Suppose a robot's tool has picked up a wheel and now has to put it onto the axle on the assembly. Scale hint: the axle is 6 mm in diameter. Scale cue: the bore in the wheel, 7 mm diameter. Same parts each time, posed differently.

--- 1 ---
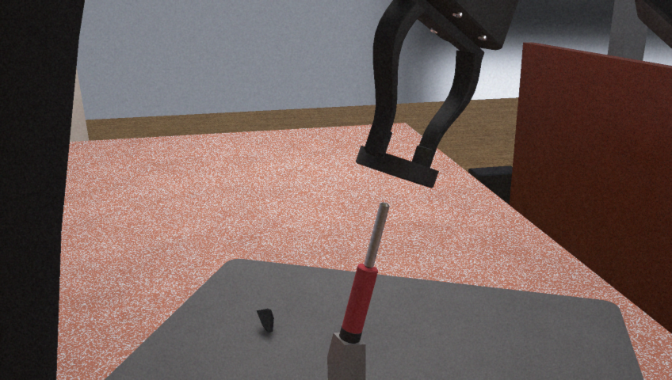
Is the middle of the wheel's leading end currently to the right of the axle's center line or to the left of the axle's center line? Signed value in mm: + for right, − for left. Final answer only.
0.7
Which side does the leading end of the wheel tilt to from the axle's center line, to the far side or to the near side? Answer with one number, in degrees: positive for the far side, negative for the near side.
-8
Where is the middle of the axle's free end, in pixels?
(385, 203)
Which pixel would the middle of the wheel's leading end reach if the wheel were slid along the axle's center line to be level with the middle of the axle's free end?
(386, 203)
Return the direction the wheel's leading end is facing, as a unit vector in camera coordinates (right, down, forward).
[-0.31, 0.95, 0.07]

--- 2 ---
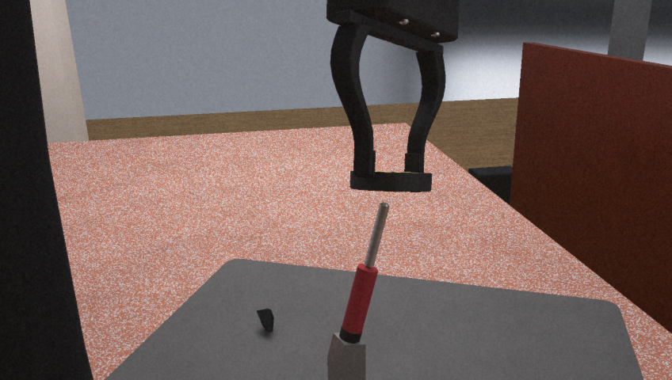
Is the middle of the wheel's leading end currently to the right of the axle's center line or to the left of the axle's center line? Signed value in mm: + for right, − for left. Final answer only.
0.9
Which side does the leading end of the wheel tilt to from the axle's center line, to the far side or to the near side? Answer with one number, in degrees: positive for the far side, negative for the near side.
-7
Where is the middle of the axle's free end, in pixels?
(385, 203)
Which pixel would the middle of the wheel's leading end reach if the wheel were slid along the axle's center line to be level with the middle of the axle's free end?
(386, 203)
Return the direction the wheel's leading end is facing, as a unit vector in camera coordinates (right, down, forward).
[-0.03, 1.00, 0.05]

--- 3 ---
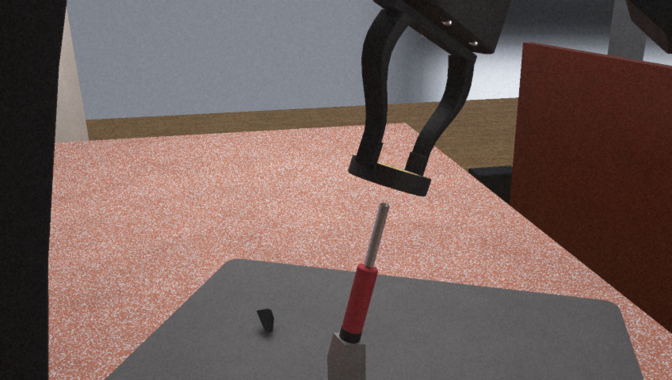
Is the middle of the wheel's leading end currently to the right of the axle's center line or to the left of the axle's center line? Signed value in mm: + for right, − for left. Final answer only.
-2.0
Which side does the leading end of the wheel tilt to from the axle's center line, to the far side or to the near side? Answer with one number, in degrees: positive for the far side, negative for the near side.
-6
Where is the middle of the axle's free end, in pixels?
(385, 203)
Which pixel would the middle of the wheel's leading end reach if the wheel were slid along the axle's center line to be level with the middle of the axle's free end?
(381, 202)
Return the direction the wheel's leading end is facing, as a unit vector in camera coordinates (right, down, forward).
[-0.30, 0.95, 0.09]

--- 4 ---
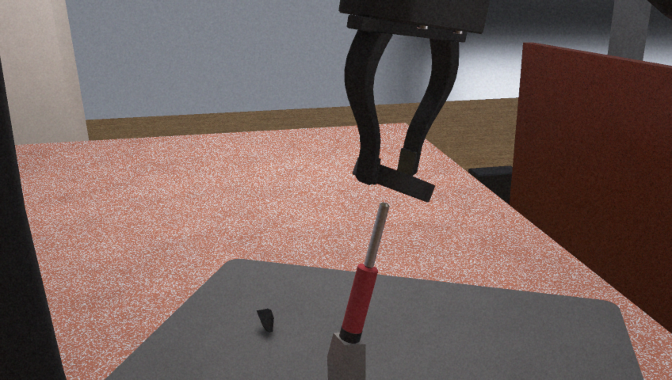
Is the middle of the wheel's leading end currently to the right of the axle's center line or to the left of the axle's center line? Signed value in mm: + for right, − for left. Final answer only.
0.5
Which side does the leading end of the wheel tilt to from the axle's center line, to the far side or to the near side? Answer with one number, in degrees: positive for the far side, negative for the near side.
-9
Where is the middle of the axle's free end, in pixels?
(385, 203)
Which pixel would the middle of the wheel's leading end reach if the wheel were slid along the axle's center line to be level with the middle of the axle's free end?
(385, 204)
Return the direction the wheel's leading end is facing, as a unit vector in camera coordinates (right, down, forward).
[-0.35, 0.94, 0.04]

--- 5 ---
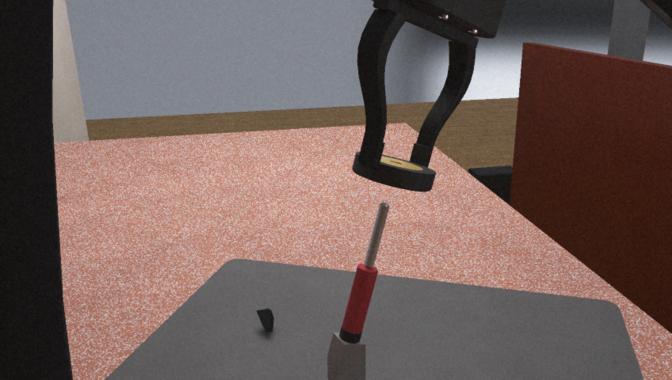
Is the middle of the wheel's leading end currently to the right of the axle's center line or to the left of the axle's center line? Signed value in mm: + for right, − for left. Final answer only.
0.0
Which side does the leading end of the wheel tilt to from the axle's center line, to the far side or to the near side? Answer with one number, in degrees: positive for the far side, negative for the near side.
0
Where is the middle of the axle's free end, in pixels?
(385, 203)
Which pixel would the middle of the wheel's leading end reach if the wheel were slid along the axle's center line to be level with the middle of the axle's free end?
(385, 203)
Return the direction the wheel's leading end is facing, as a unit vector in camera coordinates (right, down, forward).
[-0.23, 0.95, 0.19]

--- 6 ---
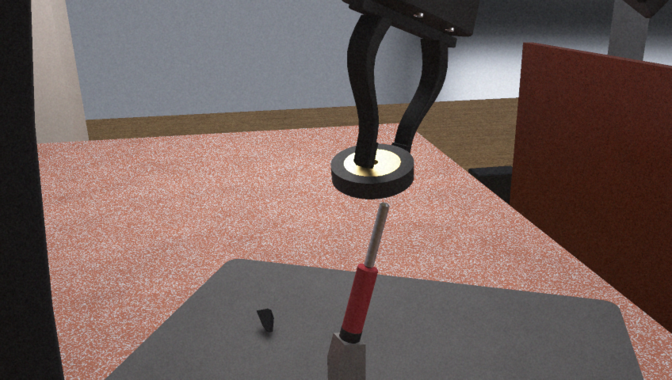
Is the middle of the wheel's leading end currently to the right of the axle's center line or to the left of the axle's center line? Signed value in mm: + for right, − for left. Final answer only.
-10.3
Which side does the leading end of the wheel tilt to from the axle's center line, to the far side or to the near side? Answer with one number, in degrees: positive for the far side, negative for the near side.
22
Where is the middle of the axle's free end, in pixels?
(385, 203)
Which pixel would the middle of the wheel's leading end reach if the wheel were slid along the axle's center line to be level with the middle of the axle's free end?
(367, 199)
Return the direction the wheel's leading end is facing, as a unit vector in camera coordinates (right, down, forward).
[0.07, 0.85, 0.52]

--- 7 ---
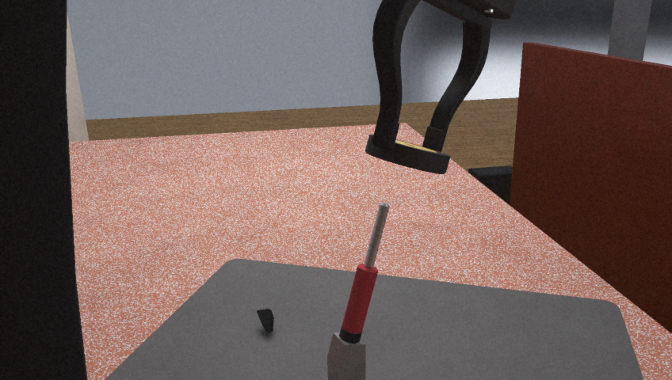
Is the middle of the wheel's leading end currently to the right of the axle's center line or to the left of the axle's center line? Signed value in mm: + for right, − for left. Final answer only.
4.8
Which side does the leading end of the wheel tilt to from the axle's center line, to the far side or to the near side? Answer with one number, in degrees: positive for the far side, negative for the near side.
-2
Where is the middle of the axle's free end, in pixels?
(385, 203)
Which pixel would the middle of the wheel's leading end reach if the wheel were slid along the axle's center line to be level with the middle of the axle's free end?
(393, 206)
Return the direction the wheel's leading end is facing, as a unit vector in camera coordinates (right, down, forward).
[-0.25, 0.95, 0.16]

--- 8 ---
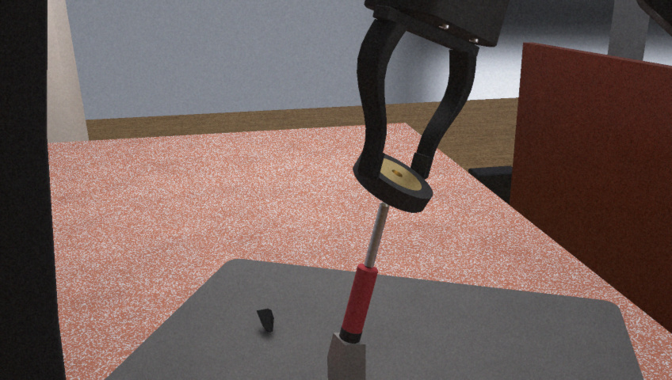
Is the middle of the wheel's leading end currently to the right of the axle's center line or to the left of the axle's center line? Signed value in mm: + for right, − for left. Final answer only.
-0.6
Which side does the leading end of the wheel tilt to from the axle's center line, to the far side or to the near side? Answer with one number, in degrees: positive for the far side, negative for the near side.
11
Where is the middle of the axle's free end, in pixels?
(385, 203)
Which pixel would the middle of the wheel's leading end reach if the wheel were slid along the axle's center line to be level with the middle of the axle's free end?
(383, 203)
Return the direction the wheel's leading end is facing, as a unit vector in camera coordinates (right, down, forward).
[-0.47, 0.80, 0.38]
